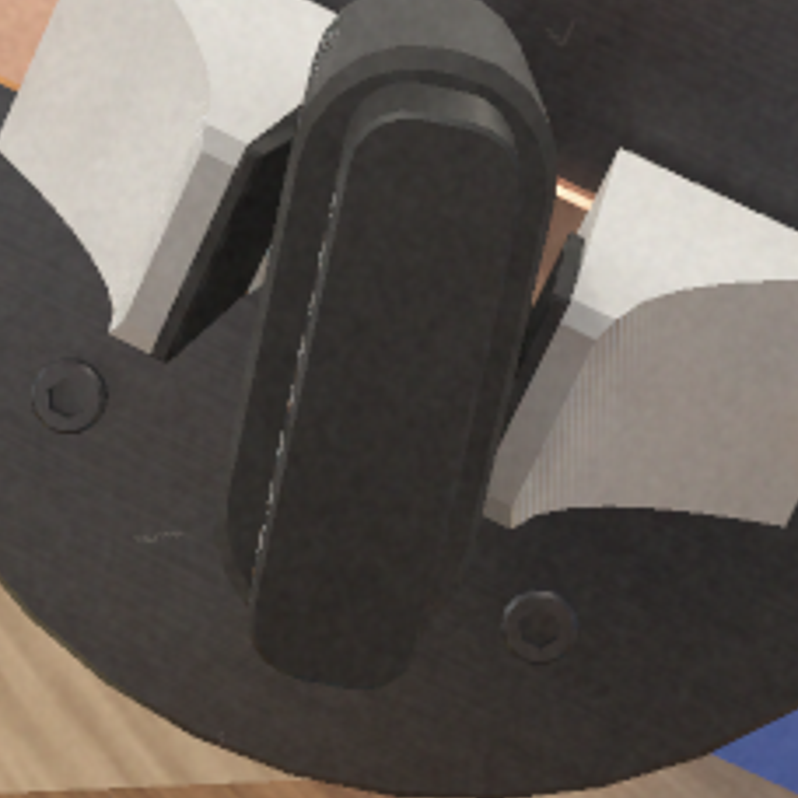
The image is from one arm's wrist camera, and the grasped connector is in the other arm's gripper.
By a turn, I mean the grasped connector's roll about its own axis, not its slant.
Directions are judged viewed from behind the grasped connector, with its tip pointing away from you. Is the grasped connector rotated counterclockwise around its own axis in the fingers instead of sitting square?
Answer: no

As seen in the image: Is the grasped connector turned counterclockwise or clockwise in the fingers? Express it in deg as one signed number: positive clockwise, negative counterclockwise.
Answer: -13

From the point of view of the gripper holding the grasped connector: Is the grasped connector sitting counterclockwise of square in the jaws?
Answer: no

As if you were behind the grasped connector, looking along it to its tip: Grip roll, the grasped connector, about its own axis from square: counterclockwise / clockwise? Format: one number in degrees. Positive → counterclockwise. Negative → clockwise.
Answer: -13
